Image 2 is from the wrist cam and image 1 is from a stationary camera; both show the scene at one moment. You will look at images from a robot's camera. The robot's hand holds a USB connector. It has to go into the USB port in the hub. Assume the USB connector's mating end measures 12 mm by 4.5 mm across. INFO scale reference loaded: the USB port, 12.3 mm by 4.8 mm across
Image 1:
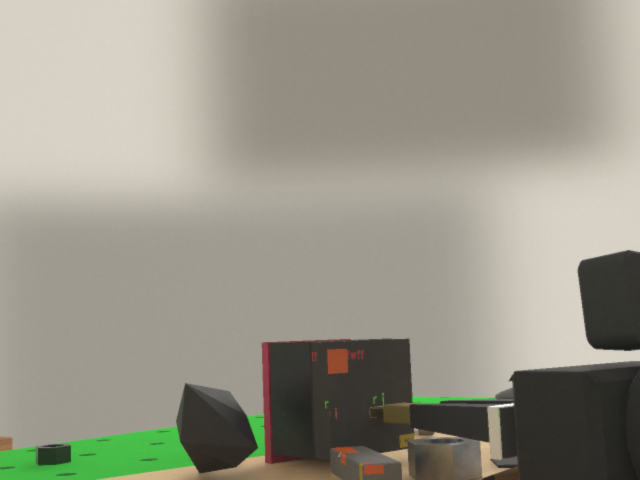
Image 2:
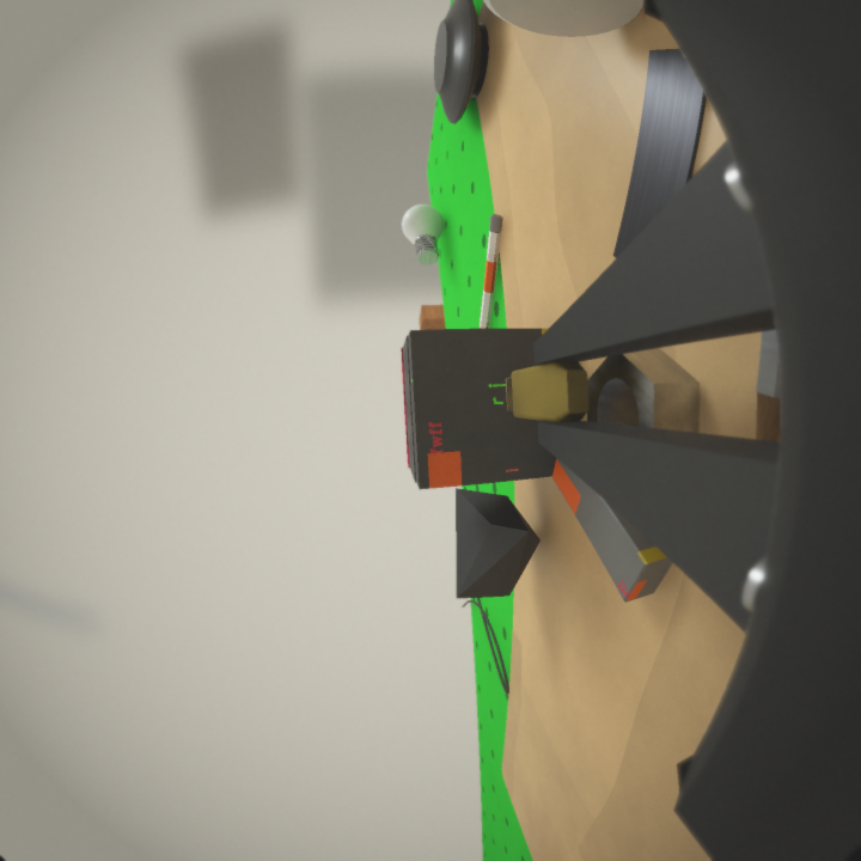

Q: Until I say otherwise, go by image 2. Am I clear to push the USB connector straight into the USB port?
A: Yes. It's lined up and straight, so push it straight in.
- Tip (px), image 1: [379, 411]
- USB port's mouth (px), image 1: [378, 411]
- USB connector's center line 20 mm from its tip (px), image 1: [404, 413]
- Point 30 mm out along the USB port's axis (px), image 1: [417, 414]
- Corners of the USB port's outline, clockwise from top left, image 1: [370, 408], [386, 406], [387, 415], [370, 417]
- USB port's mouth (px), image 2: [513, 394]
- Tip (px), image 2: [513, 394]
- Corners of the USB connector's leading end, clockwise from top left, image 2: [507, 378], [517, 378], [519, 409], [508, 409]
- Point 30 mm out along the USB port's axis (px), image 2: [544, 393]
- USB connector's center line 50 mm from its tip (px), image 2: [574, 391]
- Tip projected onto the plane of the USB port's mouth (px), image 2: [513, 394]
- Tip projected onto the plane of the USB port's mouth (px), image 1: [378, 411]
